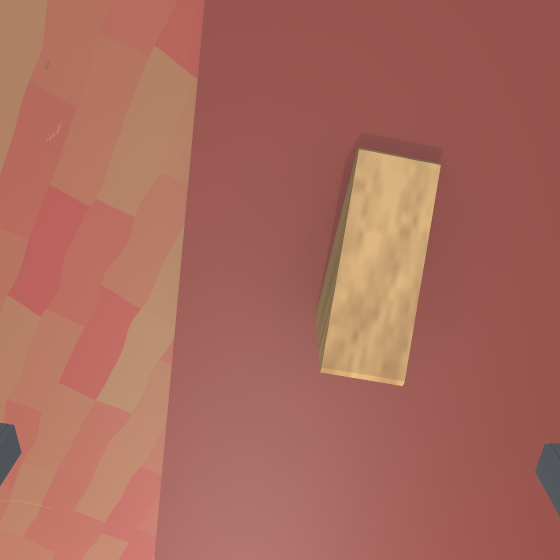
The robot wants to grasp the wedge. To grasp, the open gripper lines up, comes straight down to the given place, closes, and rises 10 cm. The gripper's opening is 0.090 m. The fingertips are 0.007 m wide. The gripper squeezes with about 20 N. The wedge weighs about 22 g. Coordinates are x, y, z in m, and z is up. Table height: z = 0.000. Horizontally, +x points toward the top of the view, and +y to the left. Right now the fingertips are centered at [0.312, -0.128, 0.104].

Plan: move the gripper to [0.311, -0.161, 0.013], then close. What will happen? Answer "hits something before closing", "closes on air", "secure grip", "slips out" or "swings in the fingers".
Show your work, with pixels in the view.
Open fingertips: [247, 243] and [517, 253]
Their height above the table: 0.013 m
Way in: clear.
The fingers overlap it by 0.008 m from their tips.
Width at the pads: 0.028 m
Once gripped, the pads press on it about 10° from head-on.
Weight: about 22 g
Center of mass: [370, 282], 0.013 m horizontally from the middle of where it's gripped
The pads can hold that.
Answer: secure grip
